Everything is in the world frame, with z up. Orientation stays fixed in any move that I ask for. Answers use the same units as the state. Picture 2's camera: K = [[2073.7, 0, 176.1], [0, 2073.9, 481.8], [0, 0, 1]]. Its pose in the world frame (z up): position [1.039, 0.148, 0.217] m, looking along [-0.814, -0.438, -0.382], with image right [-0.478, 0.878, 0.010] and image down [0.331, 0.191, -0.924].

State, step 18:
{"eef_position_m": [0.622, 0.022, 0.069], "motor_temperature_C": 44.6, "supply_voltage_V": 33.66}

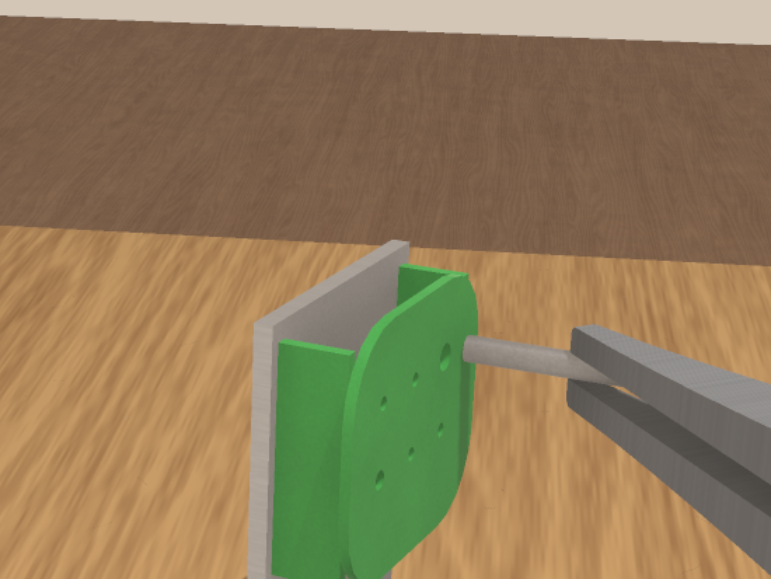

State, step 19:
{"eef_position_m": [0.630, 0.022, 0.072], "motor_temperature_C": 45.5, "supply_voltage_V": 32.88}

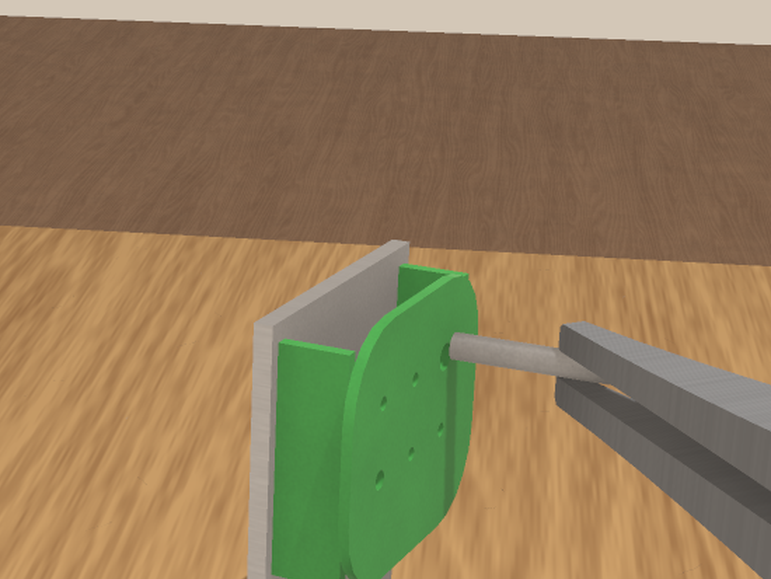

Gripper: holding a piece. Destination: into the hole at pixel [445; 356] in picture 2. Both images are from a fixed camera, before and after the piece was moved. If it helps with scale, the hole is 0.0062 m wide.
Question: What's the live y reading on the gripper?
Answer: 0.022 m
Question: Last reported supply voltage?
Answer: 32.88 V
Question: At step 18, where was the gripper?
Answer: [0.622, 0.022, 0.069]
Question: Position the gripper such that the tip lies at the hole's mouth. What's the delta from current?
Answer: [0.004, 0.000, -0.001]
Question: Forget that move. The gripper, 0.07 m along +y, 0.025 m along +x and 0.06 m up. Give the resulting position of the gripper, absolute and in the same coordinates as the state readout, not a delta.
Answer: [0.655, 0.092, 0.132]
